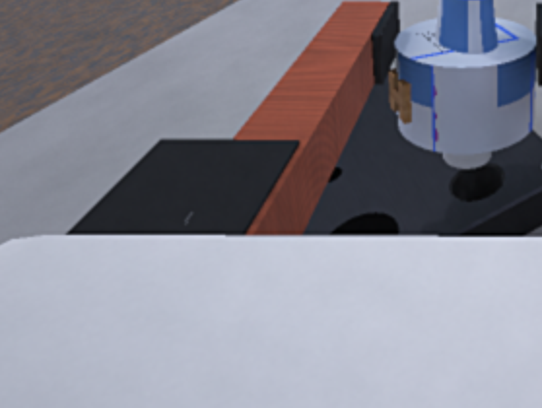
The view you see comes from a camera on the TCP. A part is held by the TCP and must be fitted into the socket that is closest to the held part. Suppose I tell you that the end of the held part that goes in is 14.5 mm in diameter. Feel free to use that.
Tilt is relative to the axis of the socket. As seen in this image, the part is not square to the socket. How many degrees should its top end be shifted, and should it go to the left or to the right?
13.1 degrees, to the left
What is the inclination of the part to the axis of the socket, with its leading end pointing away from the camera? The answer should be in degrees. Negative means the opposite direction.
-3.4
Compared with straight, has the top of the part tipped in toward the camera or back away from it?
It has tipped 3.4 degrees back away from the camera.
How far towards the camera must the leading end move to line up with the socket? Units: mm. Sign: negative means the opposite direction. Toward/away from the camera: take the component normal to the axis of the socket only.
-7
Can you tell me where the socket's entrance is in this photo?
(477, 181)
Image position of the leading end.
(467, 155)
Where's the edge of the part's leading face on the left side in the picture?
(444, 158)
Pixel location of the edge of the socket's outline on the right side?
(502, 173)
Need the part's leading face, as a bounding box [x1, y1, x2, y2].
[443, 143, 490, 168]
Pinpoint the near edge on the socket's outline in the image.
(481, 197)
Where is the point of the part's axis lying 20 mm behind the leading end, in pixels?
(466, 94)
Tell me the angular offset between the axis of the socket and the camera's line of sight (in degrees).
52.4
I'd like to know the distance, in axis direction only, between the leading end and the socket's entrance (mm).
15
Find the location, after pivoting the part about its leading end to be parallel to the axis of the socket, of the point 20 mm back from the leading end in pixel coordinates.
(451, 99)
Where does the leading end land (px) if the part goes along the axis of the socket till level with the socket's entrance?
(478, 195)
